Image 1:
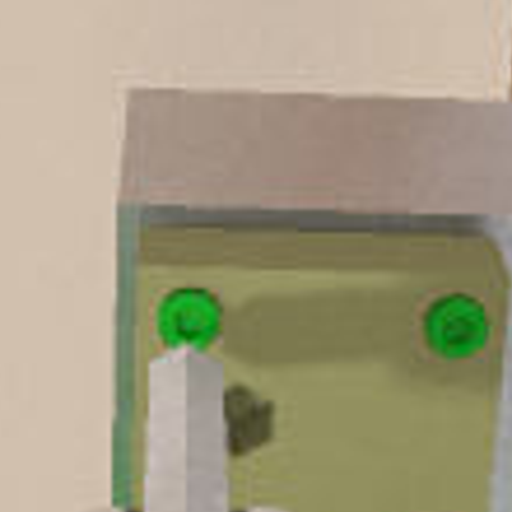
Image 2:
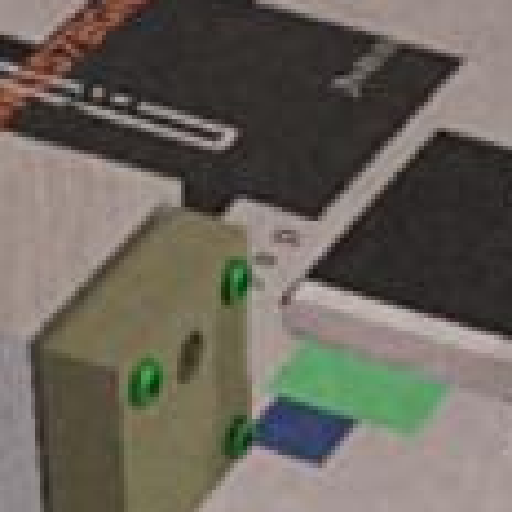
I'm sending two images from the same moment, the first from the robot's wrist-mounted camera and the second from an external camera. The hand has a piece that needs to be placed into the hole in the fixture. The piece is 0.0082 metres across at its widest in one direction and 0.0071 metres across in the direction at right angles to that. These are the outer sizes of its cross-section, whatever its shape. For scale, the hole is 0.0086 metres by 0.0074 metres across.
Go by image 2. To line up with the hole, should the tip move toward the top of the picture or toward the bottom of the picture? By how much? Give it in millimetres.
down, 10.7 mm

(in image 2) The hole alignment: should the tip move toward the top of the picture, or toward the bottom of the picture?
down

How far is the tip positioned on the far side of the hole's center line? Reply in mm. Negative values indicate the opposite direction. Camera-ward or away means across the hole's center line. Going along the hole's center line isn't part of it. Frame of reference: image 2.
+3.8

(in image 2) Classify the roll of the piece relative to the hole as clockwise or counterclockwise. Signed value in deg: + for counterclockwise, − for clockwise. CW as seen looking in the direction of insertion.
+2

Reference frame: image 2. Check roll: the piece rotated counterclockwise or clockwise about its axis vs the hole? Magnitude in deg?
counterclockwise, 2 degrees
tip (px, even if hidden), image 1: [186, 379]
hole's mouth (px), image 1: [238, 422]
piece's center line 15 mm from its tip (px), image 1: [186, 444]
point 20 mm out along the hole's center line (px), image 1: [243, 509]
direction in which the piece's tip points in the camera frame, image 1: [0.00, -0.33, 0.94]
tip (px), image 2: [294, 308]
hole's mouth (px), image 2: [191, 358]
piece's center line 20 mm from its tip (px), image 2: [426, 347]
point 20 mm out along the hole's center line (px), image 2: [321, 398]
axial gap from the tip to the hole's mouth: 11.1 mm
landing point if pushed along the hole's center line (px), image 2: [223, 287]
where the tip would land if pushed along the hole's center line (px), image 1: [186, 336]
